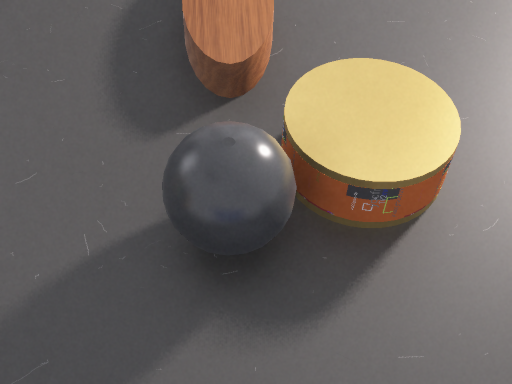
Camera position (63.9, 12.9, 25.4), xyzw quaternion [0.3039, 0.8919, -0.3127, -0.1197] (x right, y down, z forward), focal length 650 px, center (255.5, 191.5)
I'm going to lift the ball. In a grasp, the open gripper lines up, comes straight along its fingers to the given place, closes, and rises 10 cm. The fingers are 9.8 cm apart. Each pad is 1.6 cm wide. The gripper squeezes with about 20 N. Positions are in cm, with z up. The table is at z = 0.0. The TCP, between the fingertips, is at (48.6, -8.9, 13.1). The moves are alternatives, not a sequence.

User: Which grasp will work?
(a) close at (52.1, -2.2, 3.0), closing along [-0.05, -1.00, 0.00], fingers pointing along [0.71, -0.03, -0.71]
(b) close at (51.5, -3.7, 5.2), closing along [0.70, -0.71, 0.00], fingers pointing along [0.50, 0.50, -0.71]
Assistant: (a)

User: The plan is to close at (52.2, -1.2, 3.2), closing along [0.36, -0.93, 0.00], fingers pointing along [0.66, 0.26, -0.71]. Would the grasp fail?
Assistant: No

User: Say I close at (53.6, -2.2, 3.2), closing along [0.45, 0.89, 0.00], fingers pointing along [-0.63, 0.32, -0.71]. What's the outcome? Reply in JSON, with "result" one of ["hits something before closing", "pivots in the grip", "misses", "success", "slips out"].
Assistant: {"result": "success"}

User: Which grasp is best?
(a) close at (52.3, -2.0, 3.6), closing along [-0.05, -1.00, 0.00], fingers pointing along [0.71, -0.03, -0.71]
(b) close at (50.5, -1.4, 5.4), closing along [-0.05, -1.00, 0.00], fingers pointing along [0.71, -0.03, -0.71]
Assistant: (a)

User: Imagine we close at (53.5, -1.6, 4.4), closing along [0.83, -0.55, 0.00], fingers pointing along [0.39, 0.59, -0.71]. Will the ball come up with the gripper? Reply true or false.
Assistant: true
